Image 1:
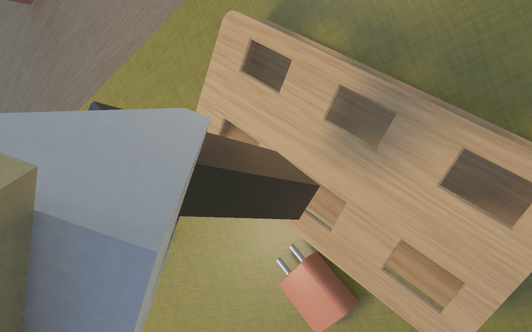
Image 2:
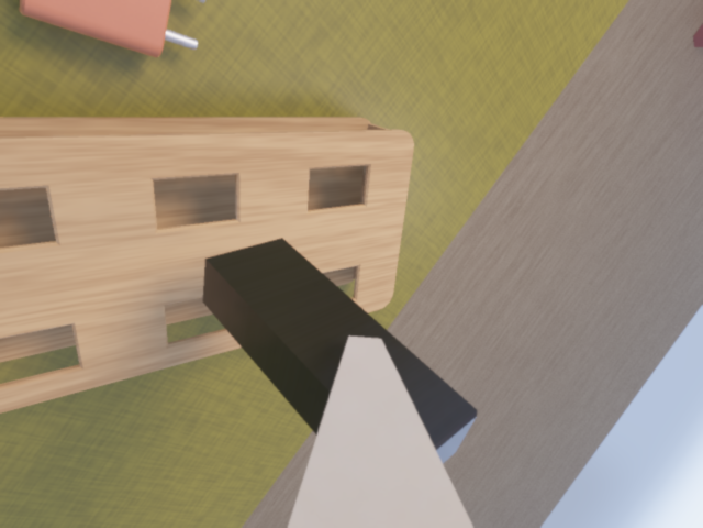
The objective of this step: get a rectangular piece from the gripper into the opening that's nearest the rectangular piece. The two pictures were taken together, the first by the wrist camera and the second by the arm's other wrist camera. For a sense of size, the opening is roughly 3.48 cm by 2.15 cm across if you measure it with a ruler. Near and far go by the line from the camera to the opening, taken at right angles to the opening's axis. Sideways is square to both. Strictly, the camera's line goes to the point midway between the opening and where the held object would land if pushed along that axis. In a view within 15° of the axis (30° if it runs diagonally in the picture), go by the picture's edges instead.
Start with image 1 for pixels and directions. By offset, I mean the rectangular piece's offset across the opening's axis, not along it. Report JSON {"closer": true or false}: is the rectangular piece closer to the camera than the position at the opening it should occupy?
{"closer": true}

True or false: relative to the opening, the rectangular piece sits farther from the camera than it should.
False

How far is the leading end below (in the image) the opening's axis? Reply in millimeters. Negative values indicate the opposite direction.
-14.2

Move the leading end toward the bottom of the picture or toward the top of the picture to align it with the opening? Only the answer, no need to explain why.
down

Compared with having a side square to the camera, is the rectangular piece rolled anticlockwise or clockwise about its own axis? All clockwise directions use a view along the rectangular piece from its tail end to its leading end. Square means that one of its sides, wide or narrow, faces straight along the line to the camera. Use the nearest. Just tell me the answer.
clockwise
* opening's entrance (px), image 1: (315, 200)
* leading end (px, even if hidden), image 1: (288, 184)
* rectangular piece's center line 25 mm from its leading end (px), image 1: (257, 179)
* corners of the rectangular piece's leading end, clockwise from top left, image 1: (277, 154), (318, 186), (299, 216), (261, 182)
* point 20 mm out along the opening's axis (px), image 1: (298, 208)
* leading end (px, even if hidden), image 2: (242, 267)
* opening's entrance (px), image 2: (198, 202)
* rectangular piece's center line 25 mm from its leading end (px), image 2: (278, 304)
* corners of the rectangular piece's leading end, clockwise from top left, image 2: (206, 258), (278, 238), (272, 275), (203, 297)
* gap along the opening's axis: 34.5 mm
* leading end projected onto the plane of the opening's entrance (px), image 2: (212, 236)
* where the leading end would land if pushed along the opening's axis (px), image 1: (319, 173)

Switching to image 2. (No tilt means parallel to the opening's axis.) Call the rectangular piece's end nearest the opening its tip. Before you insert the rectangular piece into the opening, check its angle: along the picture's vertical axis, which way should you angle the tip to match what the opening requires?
Down

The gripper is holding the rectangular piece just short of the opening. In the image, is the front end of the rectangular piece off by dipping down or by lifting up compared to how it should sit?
up
